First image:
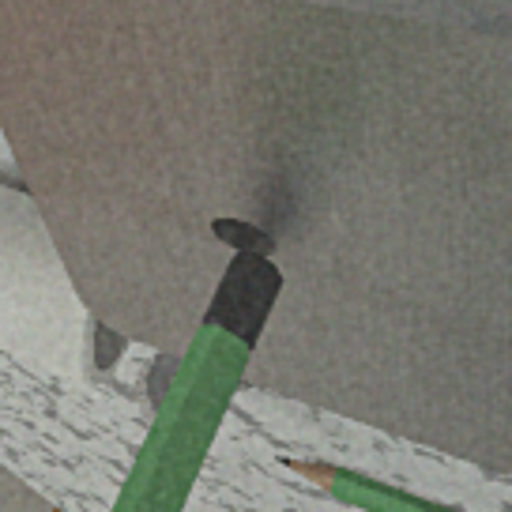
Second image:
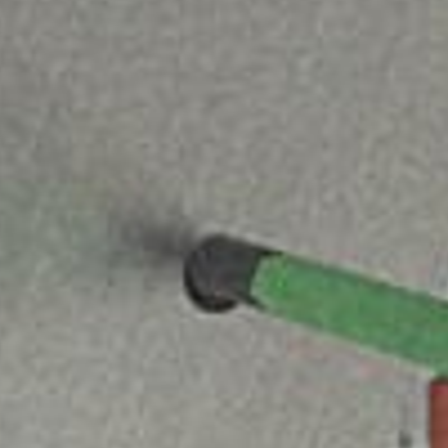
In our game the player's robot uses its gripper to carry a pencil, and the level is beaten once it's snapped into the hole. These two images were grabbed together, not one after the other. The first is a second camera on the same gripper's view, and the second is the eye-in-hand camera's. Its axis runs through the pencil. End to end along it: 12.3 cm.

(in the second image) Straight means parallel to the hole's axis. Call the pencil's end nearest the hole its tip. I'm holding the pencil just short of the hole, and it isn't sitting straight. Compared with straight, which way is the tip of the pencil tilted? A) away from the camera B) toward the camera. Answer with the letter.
B

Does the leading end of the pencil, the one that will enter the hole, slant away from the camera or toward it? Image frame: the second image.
toward

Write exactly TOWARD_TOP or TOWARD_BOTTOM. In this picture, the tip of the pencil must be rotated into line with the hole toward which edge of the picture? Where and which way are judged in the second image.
TOWARD_BOTTOM

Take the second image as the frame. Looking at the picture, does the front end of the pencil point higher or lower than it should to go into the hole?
higher

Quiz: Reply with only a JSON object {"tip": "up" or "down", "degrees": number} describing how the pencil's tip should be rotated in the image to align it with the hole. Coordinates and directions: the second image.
{"tip": "down", "degrees": 3}

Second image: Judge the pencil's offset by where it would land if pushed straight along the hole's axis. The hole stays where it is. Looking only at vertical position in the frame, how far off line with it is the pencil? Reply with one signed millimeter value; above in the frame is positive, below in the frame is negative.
+1.7 mm

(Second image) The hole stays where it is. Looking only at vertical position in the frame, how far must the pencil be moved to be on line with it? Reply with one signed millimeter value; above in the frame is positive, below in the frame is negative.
-1.7 mm

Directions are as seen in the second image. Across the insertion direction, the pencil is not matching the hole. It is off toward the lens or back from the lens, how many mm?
Toward the lens, 2.7 mm.
